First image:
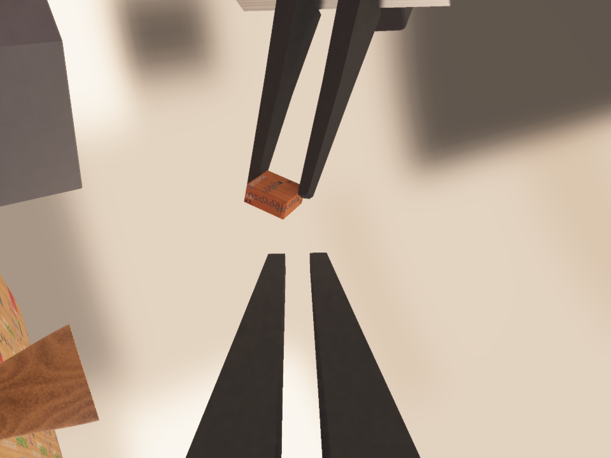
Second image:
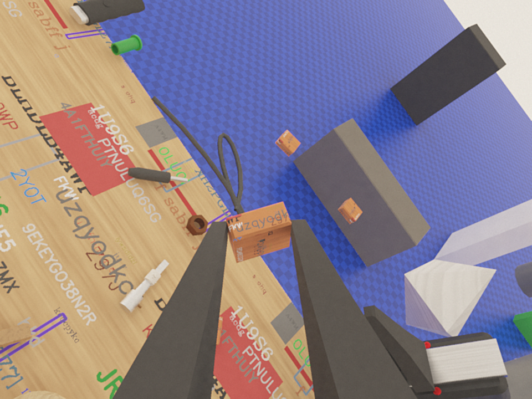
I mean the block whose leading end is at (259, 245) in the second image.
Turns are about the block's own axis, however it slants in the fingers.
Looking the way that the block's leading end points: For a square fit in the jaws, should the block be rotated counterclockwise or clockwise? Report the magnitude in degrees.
16.9° clockwise
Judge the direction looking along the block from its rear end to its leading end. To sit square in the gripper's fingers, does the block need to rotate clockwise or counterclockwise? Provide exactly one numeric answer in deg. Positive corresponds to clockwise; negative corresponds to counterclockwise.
16.9
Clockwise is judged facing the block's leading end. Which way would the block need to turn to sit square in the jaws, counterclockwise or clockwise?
Counterclockwise
